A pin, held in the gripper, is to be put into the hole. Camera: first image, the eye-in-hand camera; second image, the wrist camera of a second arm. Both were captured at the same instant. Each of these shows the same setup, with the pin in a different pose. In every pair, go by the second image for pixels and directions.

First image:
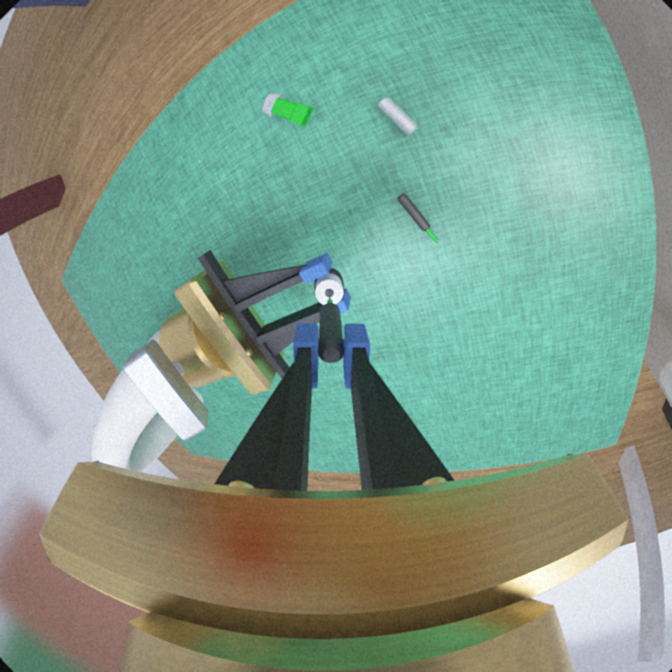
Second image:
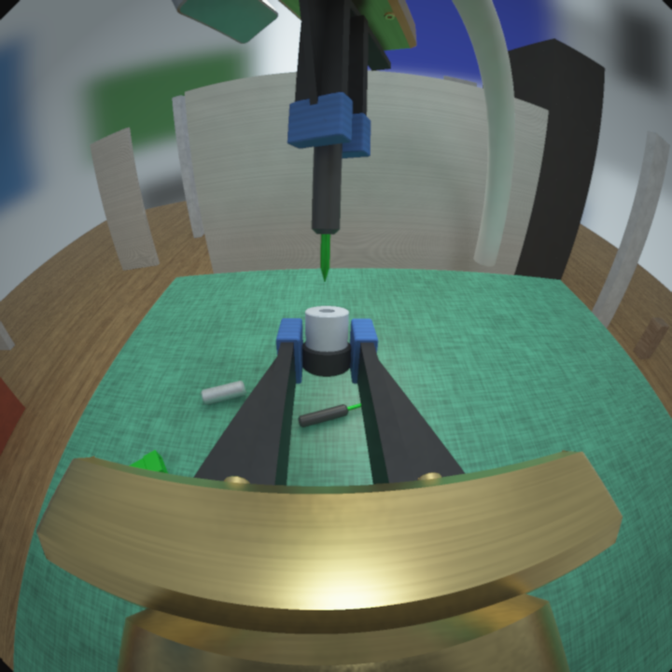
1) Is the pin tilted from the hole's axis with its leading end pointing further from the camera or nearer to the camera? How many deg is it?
Further, 1 deg
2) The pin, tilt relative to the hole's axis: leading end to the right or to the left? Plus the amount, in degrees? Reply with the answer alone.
0 deg
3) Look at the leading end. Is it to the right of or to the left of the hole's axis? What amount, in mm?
Left, 1 mm
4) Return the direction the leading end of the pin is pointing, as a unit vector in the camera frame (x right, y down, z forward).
[-0.03, 0.94, 0.34]

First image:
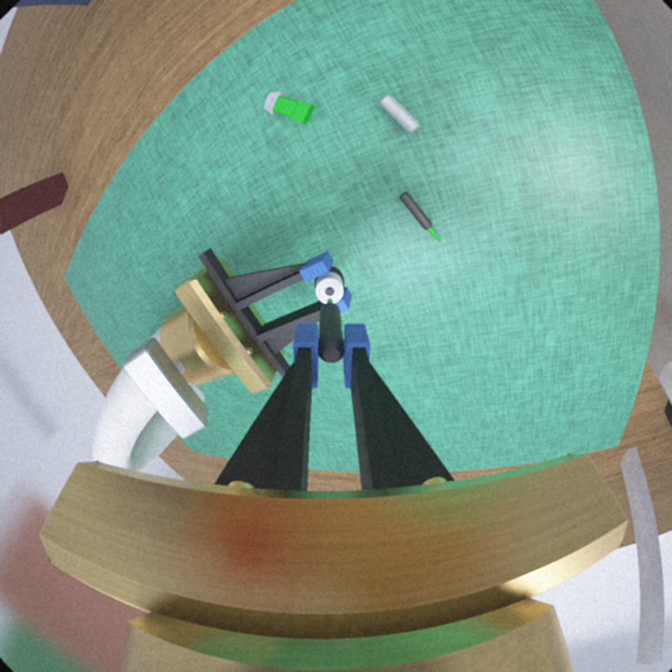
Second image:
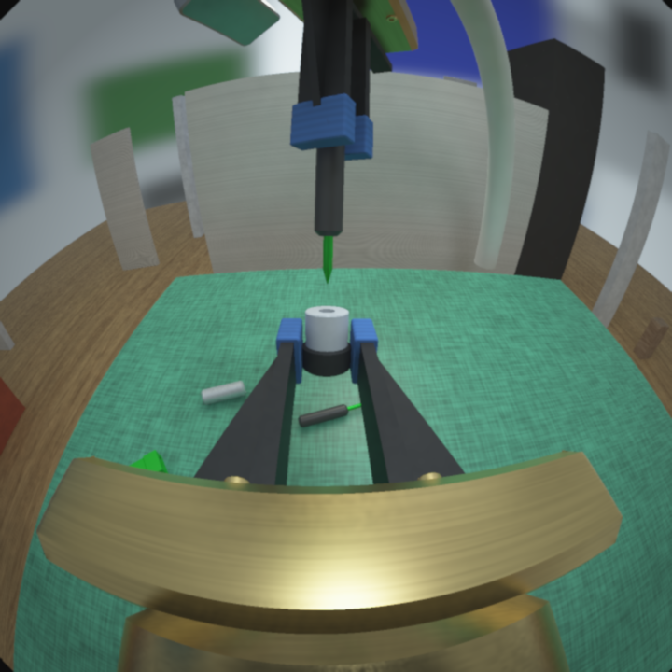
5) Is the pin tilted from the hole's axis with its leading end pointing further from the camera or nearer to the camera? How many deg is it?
0 deg
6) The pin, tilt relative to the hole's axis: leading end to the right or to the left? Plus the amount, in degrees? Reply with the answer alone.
0 deg
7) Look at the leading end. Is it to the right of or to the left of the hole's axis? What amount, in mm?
0 mm
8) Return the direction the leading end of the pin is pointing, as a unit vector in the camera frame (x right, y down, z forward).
[-0.03, 0.94, 0.33]

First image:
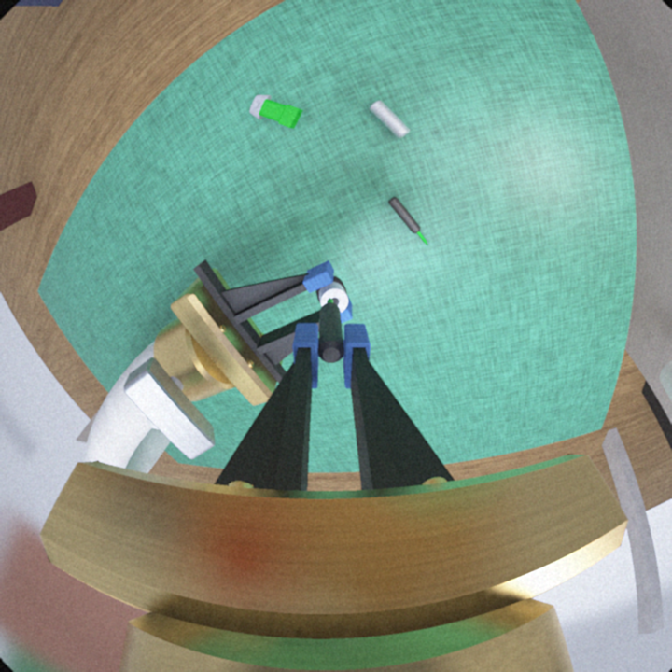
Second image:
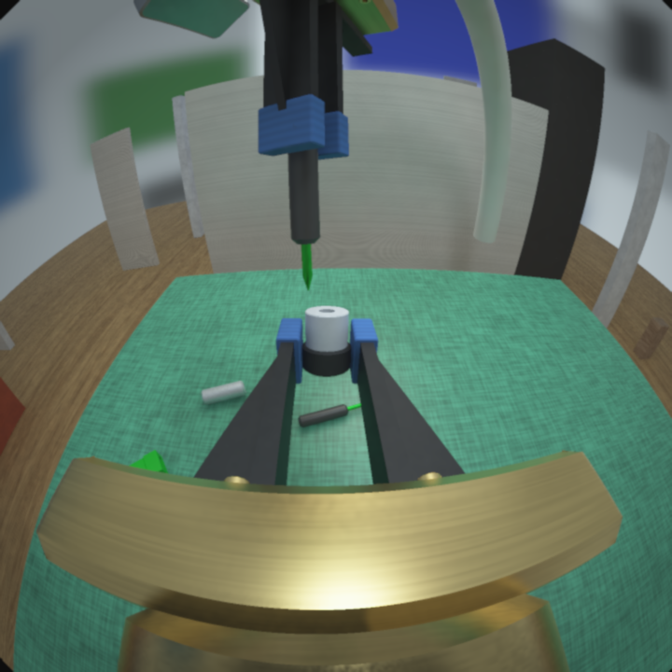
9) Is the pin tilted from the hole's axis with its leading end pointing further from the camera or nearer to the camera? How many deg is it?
Further, 5 deg
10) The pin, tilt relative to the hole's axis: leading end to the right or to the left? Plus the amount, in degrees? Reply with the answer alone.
Right, 3 deg
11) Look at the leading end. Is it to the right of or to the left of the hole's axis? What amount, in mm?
Left, 7 mm
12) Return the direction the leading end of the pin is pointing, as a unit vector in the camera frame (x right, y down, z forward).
[0.02, 0.91, 0.42]

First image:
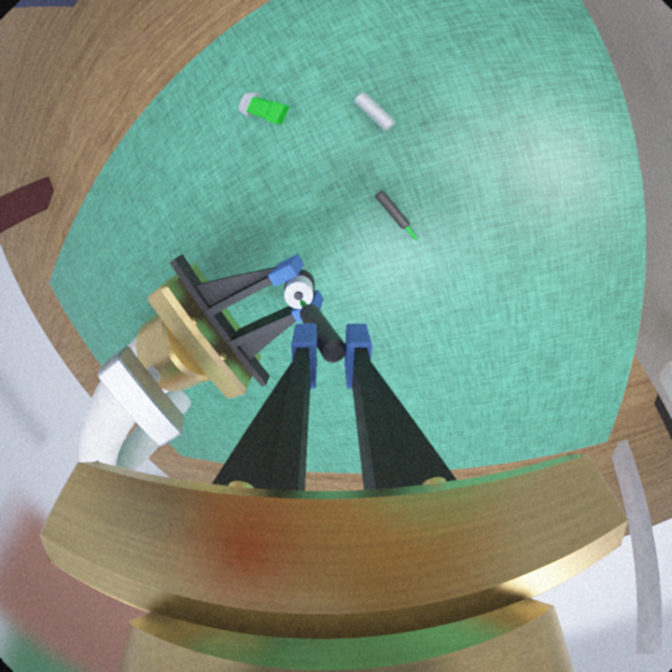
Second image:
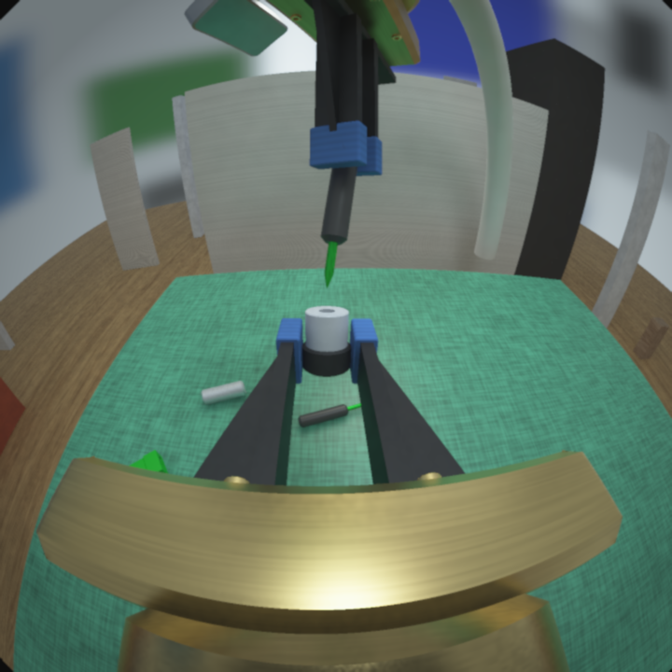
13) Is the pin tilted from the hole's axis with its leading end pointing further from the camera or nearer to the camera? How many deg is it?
Nearer, 14 deg
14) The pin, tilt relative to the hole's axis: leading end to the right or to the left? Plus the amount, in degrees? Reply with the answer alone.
Left, 7 deg
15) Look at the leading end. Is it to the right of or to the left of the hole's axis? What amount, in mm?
0 mm
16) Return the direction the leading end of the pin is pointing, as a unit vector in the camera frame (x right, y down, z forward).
[-0.13, 0.99, 0.08]

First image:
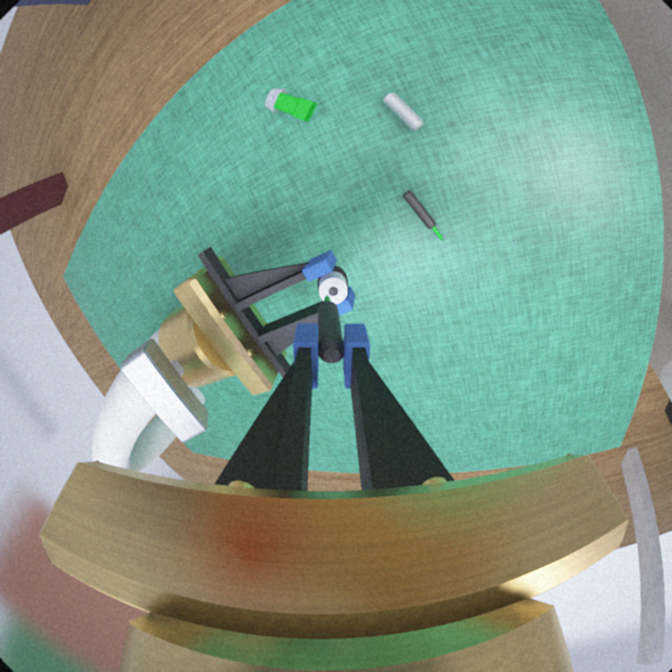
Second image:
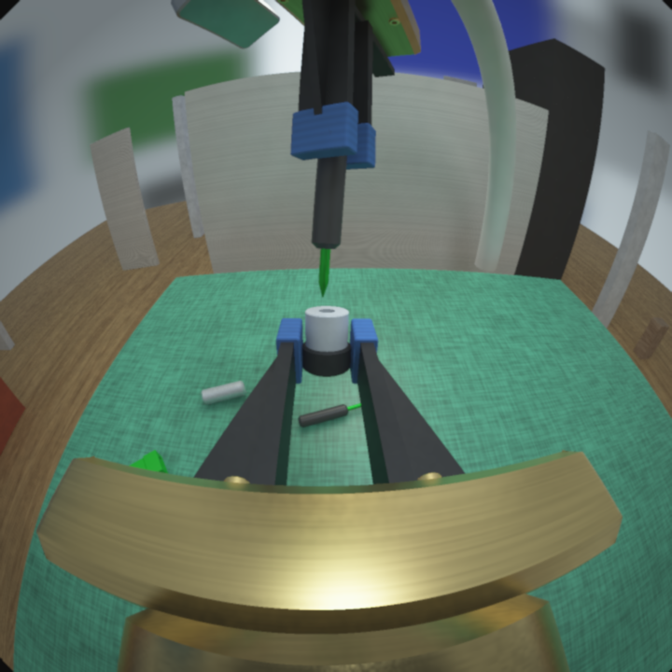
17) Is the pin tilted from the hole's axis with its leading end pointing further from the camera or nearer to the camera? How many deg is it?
Nearer, 1 deg
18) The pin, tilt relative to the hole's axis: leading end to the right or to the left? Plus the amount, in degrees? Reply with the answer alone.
Left, 3 deg
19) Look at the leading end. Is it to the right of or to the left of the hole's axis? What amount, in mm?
Left, 2 mm
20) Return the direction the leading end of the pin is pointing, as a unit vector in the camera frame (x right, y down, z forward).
[-0.07, 0.95, 0.32]
